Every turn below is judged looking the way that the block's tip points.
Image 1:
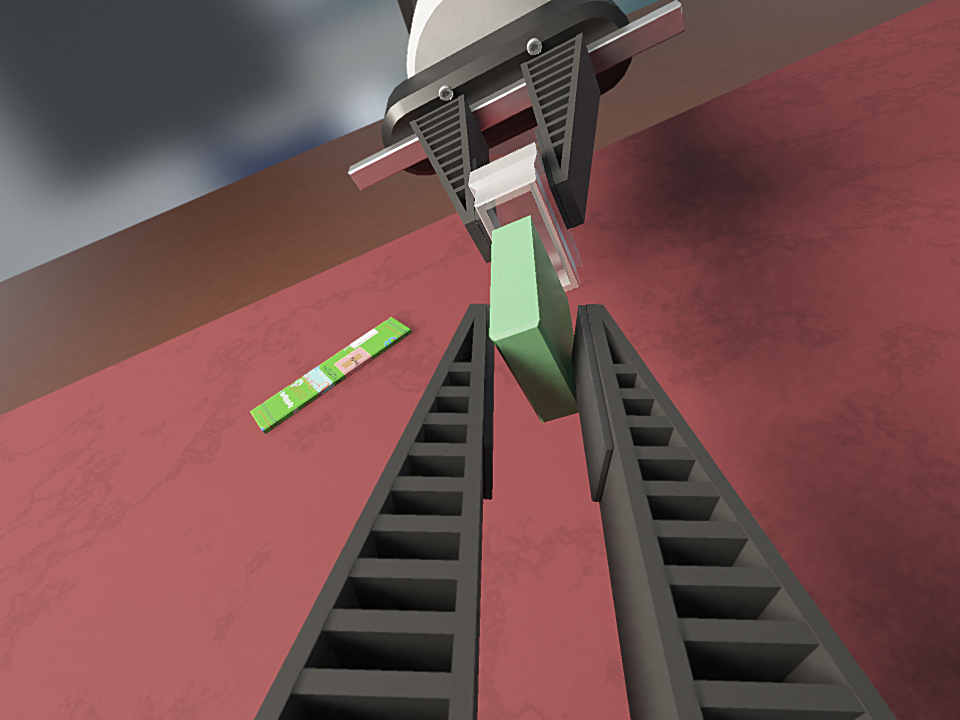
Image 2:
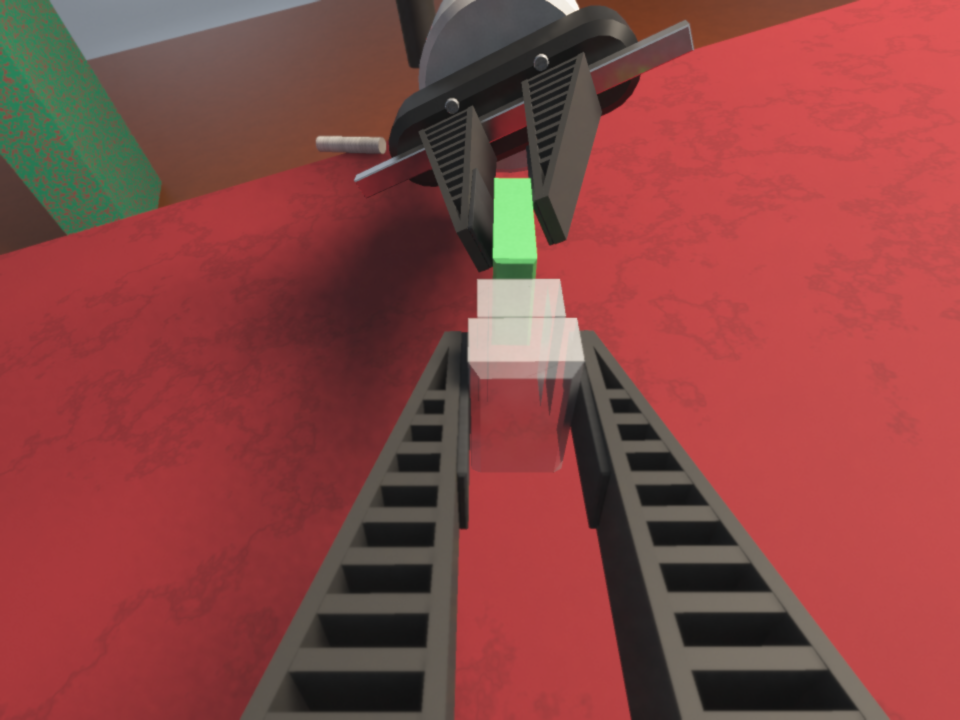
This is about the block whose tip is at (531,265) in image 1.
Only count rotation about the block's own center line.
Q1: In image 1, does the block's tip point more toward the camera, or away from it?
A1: away
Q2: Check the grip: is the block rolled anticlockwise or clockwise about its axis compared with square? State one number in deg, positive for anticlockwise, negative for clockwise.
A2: +25
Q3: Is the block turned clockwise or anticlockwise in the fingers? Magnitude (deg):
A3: anticlockwise, 25°
